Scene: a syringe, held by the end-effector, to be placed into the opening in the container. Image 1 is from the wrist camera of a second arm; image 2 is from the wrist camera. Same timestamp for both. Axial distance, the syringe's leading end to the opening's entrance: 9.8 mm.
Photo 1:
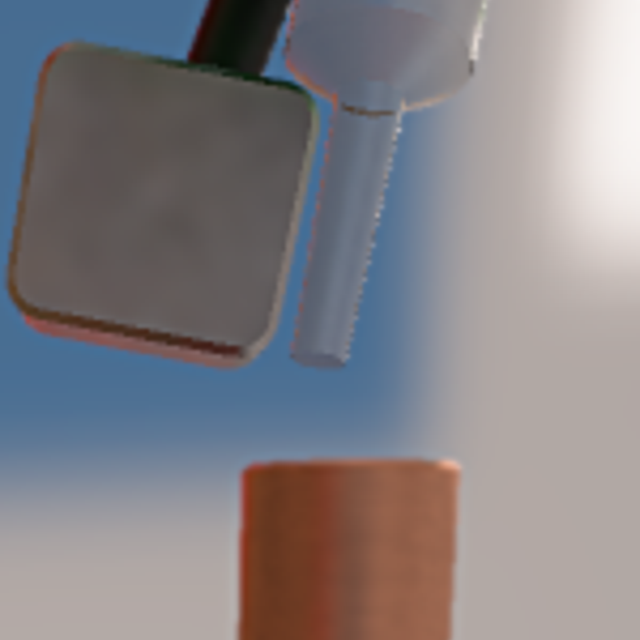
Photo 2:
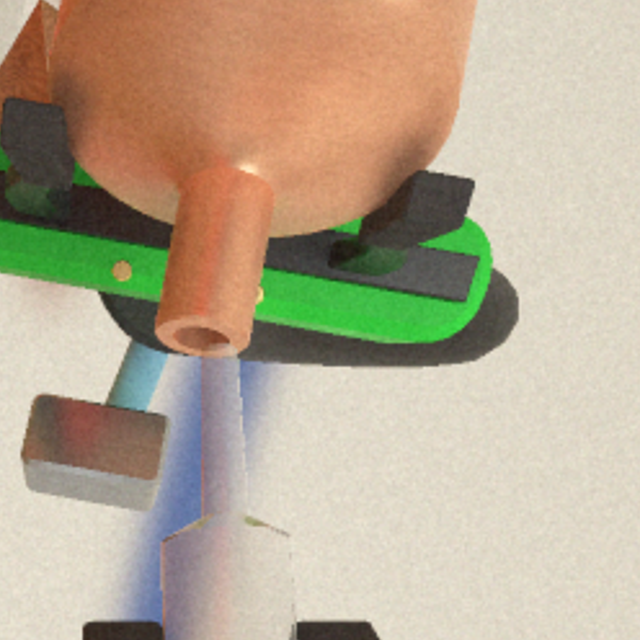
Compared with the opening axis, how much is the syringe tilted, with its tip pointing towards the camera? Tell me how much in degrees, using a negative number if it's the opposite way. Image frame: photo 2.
-7
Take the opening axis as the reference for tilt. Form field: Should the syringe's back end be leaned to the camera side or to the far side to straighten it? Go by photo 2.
The back end should be leaned 7° to the far side.
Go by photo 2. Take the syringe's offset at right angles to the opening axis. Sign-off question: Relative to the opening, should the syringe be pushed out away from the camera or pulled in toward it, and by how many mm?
Out away from the camera, 20.4 mm
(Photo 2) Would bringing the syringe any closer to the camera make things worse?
Yes
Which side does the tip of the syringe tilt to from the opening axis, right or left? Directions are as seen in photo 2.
Left
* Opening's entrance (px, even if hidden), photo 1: [349, 465]
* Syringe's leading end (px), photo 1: [317, 360]
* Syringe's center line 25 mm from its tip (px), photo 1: [377, 59]
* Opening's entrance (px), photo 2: [200, 339]
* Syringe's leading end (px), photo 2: [219, 352]
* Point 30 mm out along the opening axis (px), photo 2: [165, 528]
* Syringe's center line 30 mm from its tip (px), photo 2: [227, 585]
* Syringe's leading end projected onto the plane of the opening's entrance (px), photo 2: [232, 277]
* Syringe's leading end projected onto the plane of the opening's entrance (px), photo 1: [313, 479]
